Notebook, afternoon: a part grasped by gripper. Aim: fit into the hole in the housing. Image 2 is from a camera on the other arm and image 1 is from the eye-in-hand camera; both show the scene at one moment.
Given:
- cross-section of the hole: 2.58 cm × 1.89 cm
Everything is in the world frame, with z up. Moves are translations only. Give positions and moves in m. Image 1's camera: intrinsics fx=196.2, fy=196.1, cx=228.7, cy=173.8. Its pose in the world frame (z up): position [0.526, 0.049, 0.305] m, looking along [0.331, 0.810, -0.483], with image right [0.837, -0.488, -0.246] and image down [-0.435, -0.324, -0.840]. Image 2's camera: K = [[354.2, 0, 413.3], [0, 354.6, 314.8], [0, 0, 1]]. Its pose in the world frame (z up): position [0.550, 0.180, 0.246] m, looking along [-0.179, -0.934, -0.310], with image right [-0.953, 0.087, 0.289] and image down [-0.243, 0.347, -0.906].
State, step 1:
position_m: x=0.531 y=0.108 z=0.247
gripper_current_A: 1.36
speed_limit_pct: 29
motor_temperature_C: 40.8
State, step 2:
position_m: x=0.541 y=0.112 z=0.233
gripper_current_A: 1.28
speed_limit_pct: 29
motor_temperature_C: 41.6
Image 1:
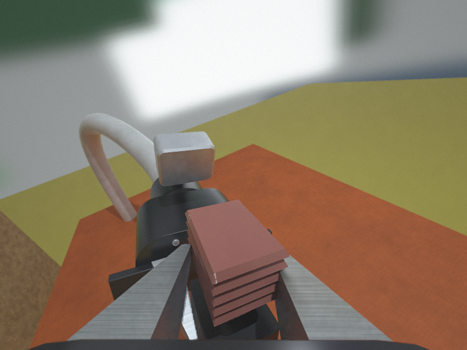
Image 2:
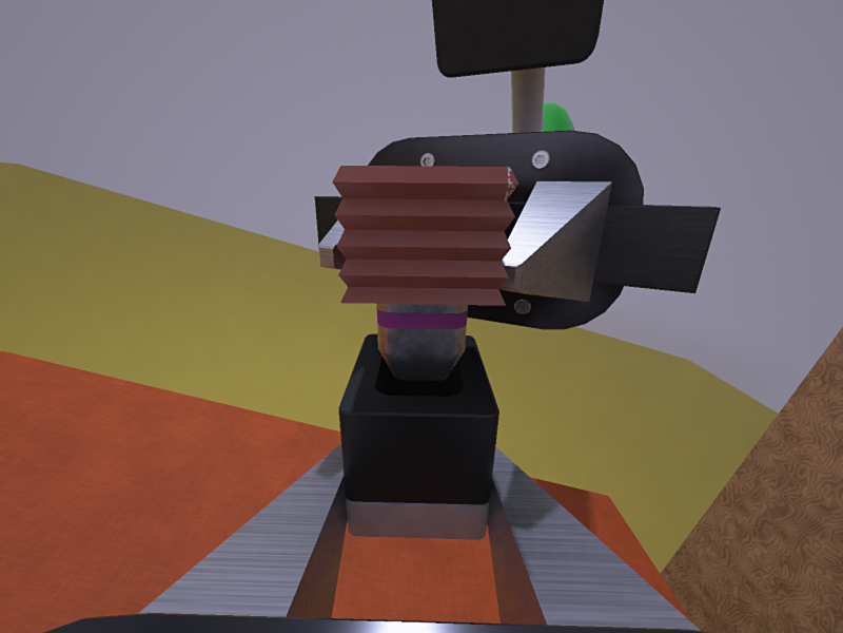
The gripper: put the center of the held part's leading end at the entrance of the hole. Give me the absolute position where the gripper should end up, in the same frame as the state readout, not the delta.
x=0.541 y=0.112 z=0.232
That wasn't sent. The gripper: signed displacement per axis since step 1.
x=0.010 y=0.004 z=-0.014
